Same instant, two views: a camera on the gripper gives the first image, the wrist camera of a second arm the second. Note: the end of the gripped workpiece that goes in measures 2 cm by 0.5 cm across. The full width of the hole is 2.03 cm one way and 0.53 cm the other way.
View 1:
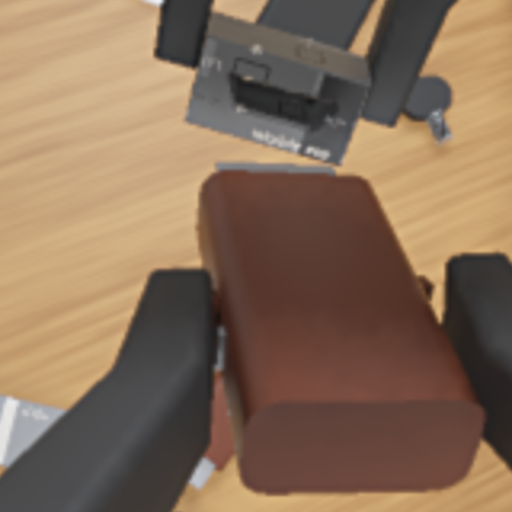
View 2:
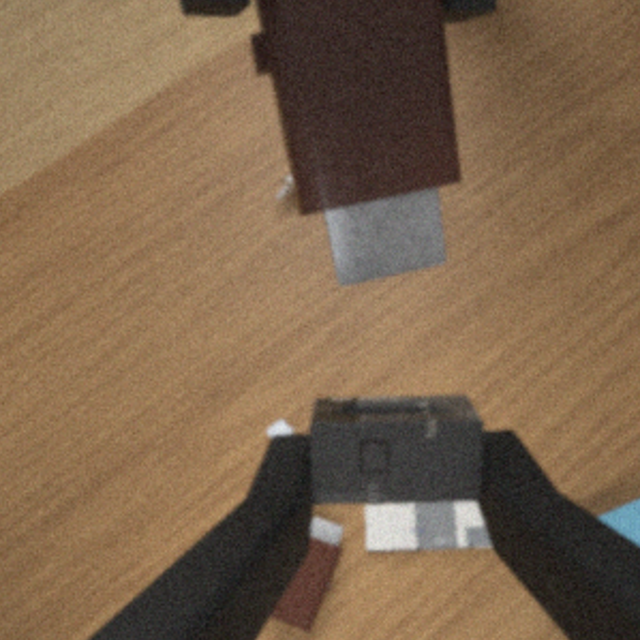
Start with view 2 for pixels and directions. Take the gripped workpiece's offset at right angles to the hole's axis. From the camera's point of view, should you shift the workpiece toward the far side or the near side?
The near side
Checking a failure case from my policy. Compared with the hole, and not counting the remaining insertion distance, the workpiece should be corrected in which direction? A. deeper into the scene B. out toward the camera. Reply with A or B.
B
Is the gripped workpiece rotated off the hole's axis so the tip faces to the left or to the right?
right
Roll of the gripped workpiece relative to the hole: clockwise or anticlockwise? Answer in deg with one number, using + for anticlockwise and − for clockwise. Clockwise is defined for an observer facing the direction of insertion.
10
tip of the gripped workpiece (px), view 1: [272, 176]
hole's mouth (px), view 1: [278, 104]
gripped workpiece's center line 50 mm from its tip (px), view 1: [334, 363]
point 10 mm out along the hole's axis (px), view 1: [278, 125]
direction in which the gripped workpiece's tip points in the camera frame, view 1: [-0.14, -0.61, 0.78]
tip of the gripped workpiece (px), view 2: [390, 274]
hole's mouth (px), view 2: [391, 408]
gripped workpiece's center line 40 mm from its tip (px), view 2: [347, 7]
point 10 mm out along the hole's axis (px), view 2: [392, 355]
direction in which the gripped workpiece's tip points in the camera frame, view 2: [0.19, 0.90, 0.40]
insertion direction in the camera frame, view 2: [0.02, 0.91, 0.41]
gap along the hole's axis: 2.4 cm
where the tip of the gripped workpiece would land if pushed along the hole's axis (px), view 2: [390, 402]
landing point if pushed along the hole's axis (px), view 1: [273, 122]
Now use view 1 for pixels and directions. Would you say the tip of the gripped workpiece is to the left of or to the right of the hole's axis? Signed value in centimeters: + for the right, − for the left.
-0.1
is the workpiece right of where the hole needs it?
no
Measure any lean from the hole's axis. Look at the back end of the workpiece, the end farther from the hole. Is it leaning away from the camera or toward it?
Away
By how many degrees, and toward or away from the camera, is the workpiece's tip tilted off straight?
3 degrees, toward the camera.
